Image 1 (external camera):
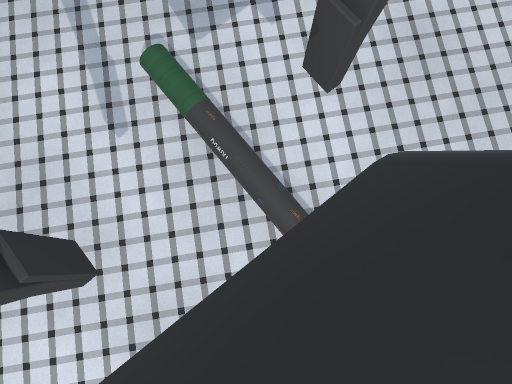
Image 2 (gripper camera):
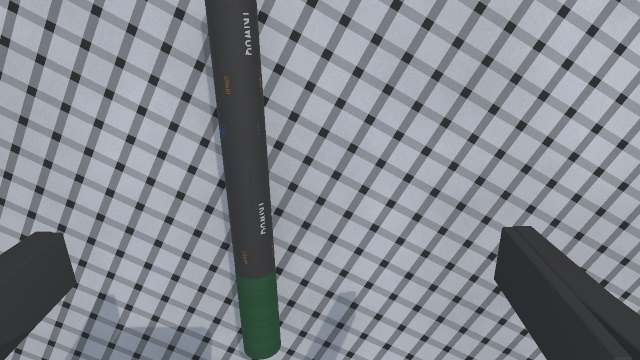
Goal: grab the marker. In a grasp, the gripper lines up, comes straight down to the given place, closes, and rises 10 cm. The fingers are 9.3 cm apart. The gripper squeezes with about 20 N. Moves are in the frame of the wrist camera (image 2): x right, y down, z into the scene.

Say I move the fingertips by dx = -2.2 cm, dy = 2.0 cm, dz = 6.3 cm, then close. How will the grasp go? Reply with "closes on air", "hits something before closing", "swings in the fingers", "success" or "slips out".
closes on air
